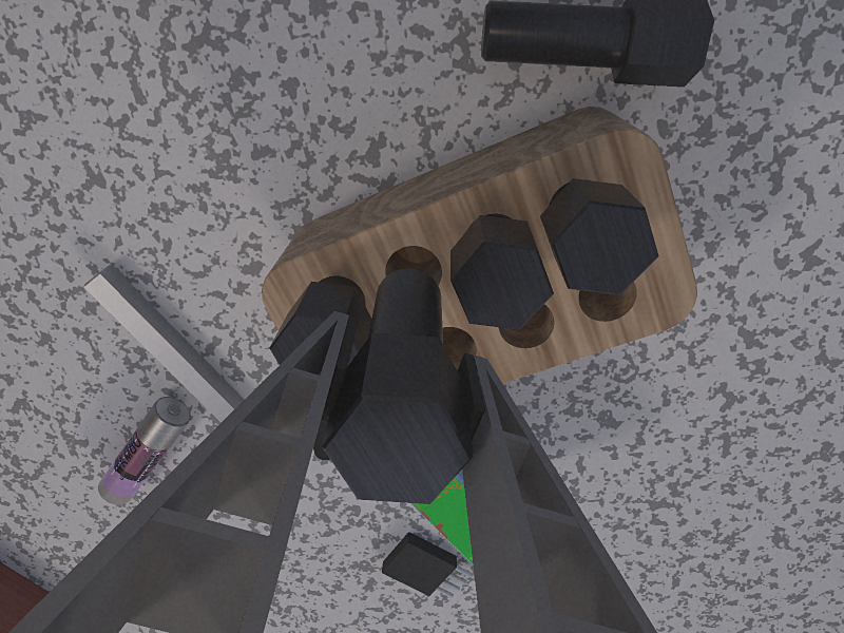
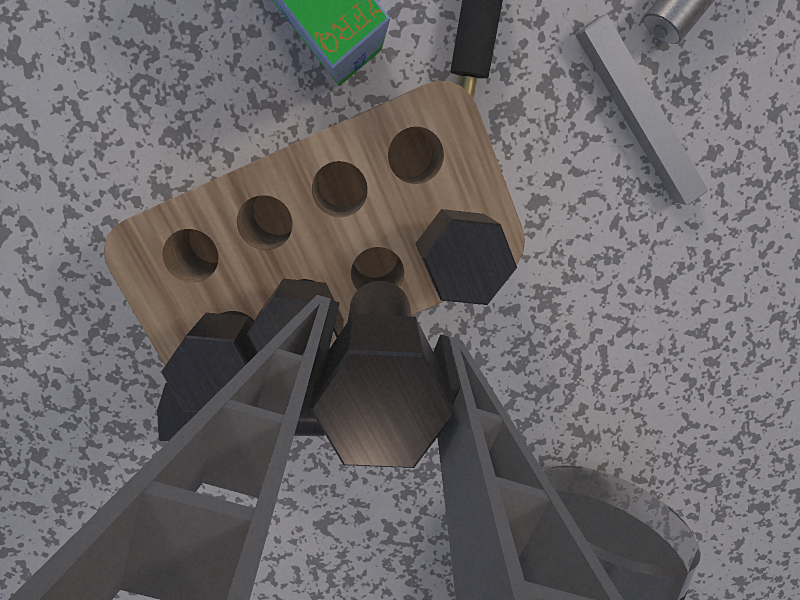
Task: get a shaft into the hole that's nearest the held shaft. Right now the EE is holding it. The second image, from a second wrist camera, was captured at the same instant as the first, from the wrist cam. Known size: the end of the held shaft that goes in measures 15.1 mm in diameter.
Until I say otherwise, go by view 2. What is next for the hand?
Move the shaft 0.36 cm up in the image. Then slide it straight in.
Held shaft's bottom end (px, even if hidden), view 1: [409, 296]
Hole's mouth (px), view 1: [413, 272]
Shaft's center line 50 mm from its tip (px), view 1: [399, 426]
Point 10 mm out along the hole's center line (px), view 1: [411, 287]
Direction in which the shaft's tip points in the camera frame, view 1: [0.03, -0.43, 0.90]
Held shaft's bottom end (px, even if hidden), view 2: [379, 308]
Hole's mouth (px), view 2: [377, 273]
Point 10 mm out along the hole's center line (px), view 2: [378, 281]
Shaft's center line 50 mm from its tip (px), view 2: [381, 393]
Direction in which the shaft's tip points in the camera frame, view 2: [-0.03, -0.26, 0.97]
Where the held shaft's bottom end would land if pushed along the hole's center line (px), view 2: [377, 285]
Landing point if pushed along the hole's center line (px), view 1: [414, 260]
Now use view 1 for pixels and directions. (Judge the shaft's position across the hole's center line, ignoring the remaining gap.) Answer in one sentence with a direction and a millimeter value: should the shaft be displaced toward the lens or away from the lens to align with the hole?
It should be displaced 3.6 mm away from the lens.
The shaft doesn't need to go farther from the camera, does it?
Yes, it does.
